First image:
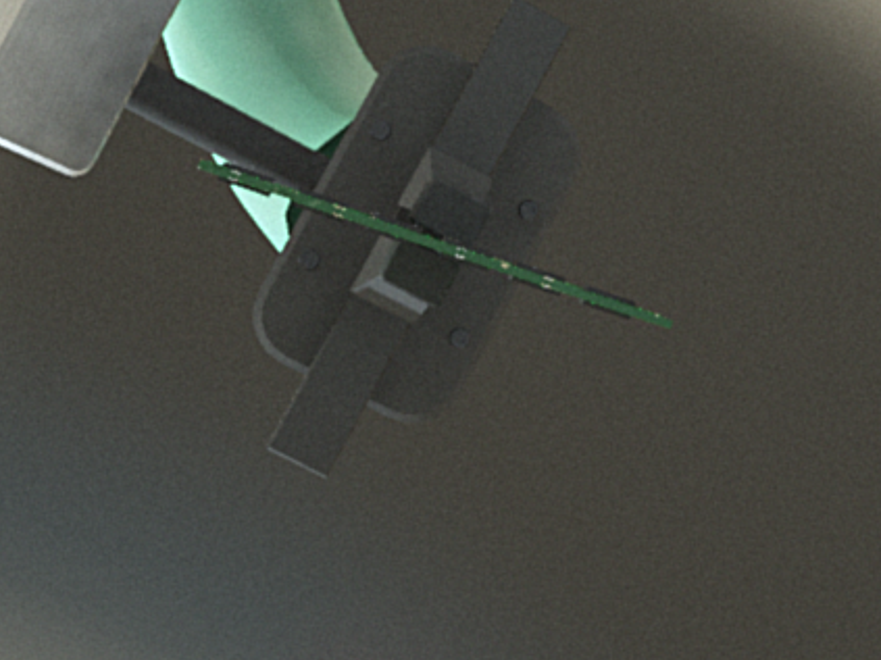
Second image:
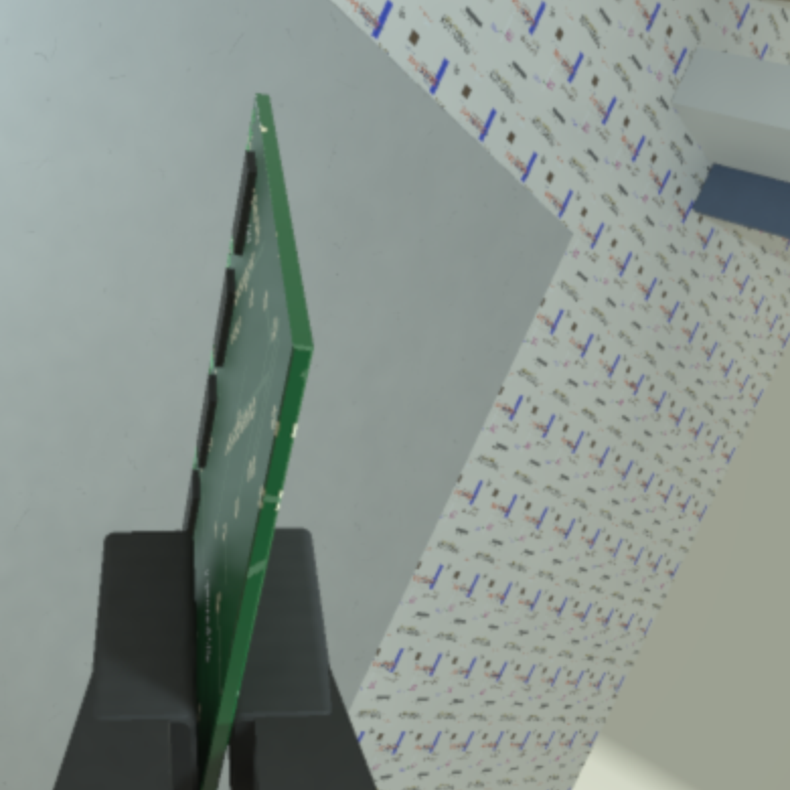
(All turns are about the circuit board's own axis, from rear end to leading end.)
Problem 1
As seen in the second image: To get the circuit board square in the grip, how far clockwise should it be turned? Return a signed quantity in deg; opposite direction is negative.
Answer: -9.3
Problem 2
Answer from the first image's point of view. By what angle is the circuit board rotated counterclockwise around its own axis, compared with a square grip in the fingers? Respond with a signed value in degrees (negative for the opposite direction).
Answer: 9.3
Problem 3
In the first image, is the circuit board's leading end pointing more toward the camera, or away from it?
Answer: toward
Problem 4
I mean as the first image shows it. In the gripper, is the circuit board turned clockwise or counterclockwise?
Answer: counterclockwise
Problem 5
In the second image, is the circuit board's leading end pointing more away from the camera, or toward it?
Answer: away
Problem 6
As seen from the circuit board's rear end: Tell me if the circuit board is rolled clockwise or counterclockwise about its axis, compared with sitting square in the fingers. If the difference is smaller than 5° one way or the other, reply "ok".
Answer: clockwise
